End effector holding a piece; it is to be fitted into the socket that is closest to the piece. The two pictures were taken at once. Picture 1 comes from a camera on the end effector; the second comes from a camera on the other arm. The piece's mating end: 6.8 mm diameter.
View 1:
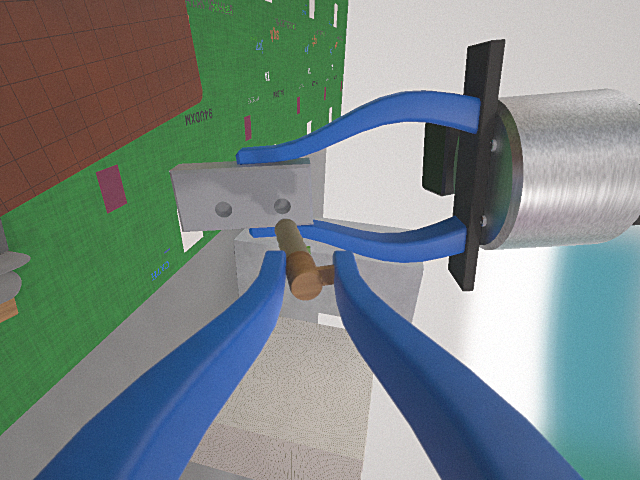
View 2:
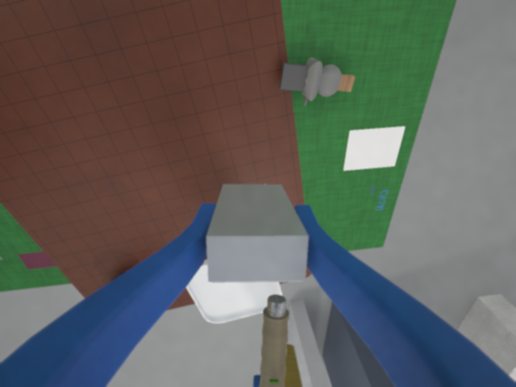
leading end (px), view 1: [284, 225]
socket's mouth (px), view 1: [282, 206]
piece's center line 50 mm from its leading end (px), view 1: [304, 280]
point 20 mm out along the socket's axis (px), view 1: [281, 222]
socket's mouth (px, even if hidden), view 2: [267, 261]
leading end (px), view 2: [276, 298]
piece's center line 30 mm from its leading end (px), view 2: [272, 374]
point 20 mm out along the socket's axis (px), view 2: [265, 309]
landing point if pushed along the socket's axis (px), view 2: [278, 262]
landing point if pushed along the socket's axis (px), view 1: [285, 213]

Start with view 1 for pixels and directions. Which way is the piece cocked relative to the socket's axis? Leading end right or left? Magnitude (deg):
left, 8°

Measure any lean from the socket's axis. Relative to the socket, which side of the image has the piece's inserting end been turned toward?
Left

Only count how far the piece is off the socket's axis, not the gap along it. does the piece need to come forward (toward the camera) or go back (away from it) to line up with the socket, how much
forward, 4 mm

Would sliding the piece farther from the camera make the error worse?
Yes

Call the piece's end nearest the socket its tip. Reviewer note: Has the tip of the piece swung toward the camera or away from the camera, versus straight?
The tip has swung 3° away from the camera.

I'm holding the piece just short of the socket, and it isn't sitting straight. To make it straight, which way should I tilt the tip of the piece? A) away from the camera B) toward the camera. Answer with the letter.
B
